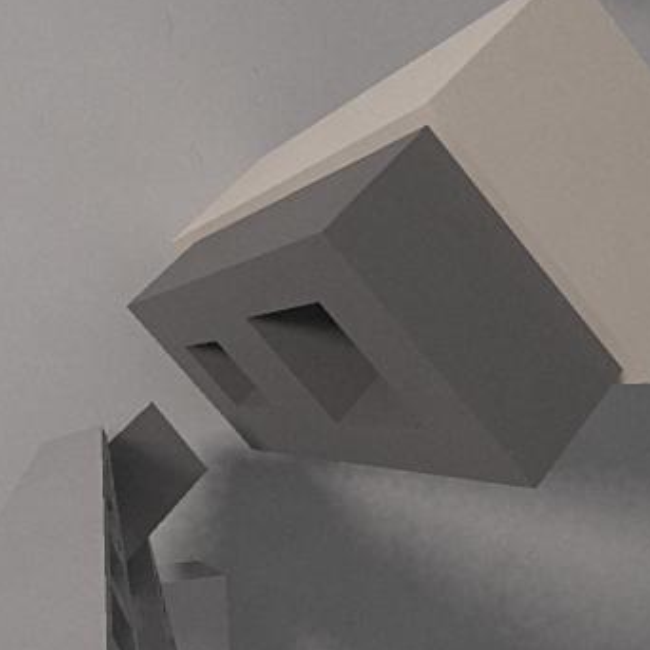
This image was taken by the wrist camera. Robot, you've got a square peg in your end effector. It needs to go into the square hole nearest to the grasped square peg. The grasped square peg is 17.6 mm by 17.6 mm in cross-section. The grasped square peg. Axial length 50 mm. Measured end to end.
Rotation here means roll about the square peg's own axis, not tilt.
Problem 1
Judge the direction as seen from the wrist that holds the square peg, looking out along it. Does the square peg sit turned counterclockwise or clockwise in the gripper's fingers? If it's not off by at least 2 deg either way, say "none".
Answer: Counterclockwise
